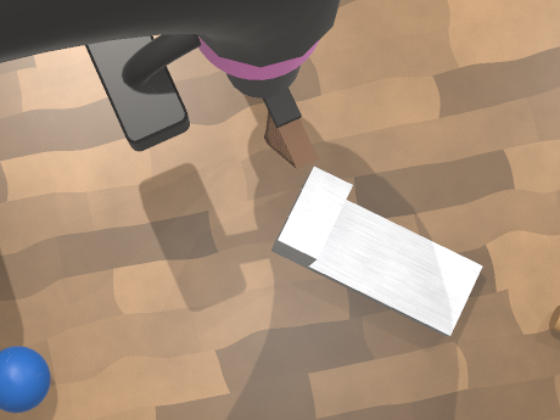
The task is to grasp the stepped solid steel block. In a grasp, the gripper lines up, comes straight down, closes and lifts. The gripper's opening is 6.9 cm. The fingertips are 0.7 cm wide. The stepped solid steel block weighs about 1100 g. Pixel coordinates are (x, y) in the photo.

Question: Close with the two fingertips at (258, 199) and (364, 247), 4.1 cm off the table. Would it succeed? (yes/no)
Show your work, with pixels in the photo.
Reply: Way in: clear.
The fingers overlap it by 2.2 cm from their tips.
Width at the pads: 2.4 cm
Once gripped, the pads press on it head-on.
Weight: about 1100 g
Center of mass: (350, 242), 2.8 cm horizontally from the middle of where it's gripped
The pads can hold that.
Answer: yes
